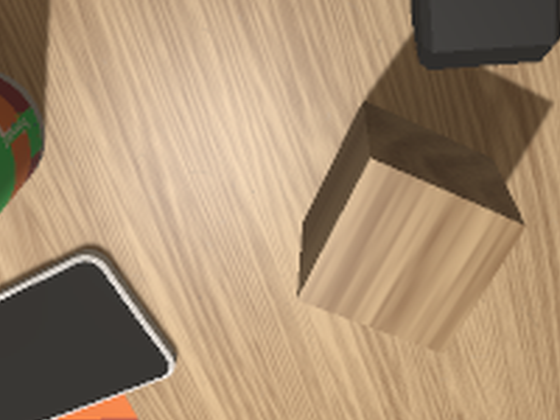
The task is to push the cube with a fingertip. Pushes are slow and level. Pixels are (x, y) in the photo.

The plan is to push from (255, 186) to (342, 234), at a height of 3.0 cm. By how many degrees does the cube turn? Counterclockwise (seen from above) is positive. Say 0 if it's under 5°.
20
